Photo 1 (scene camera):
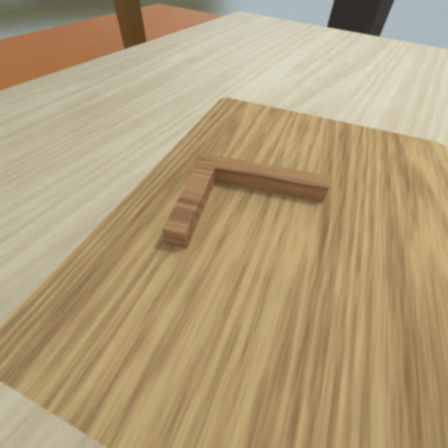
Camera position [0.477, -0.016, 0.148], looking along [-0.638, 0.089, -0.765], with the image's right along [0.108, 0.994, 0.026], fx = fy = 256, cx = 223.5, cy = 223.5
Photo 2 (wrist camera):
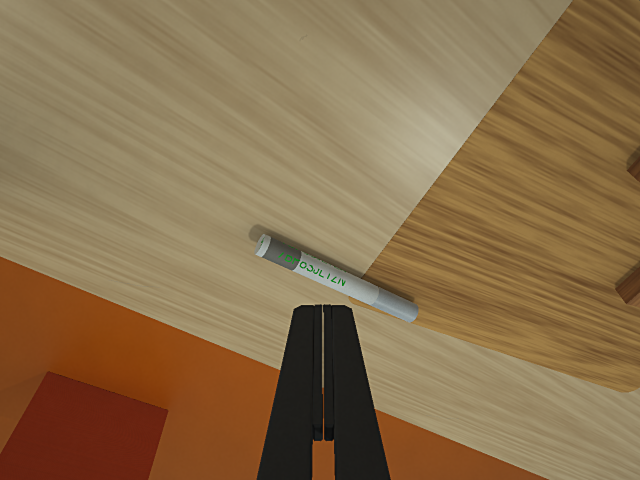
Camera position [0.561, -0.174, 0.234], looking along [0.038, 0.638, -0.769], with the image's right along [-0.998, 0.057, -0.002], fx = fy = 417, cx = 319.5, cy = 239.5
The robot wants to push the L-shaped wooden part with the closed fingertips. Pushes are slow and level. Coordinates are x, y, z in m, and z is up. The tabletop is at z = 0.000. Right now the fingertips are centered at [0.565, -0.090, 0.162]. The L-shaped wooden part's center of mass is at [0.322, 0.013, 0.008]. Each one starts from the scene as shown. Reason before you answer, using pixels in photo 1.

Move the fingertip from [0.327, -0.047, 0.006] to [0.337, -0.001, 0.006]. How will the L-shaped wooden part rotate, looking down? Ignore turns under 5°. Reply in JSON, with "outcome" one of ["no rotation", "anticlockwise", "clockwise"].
Center of mass: [234, 187]
Path: [160, 197] to [219, 203]
Looking along the push, its line passes 0.018 m right of the center of mass.
Pushing on the right turns it counterclockwise.
Answer: {"outcome": "anticlockwise"}

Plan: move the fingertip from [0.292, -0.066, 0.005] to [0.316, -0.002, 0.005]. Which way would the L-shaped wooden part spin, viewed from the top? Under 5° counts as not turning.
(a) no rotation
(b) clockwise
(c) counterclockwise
Center of mass: [234, 187]
Path: [140, 171] to [215, 185]
The line of the push goes through the center of mass.
That leaves almost no lever to turn it.
Answer: a
